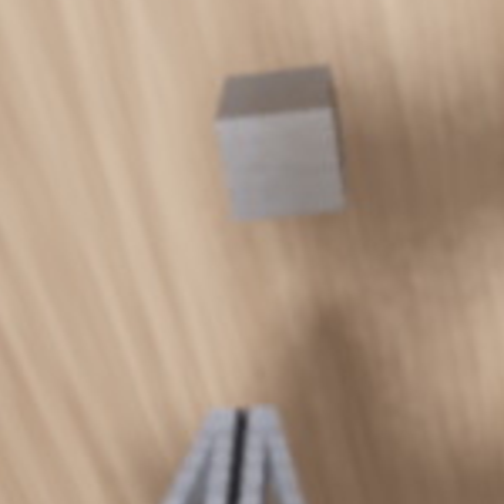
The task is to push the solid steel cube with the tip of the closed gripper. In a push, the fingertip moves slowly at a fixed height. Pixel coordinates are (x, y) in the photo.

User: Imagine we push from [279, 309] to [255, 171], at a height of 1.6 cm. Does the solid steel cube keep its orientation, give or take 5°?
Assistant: No.
